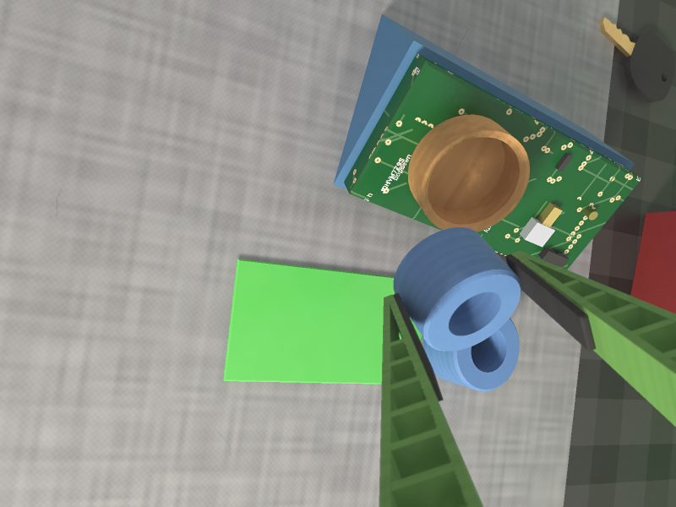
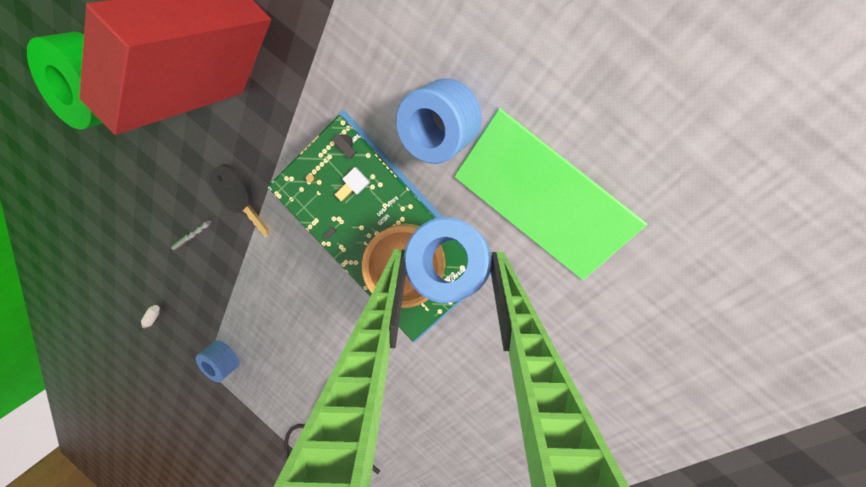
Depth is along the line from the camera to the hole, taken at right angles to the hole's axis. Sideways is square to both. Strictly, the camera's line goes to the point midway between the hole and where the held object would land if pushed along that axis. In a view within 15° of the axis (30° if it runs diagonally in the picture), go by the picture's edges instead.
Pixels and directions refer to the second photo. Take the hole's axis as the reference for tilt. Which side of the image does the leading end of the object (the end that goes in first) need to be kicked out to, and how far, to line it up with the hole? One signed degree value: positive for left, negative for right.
7°

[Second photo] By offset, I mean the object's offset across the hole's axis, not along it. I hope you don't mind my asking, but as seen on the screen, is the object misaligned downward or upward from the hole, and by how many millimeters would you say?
Upward, 6.4 mm

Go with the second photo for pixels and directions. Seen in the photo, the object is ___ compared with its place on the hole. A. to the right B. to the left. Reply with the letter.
A

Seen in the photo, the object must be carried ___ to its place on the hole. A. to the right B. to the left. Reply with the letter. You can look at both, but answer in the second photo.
B

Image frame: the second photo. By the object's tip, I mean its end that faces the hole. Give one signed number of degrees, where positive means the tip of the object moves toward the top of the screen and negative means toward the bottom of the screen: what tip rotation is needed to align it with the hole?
10
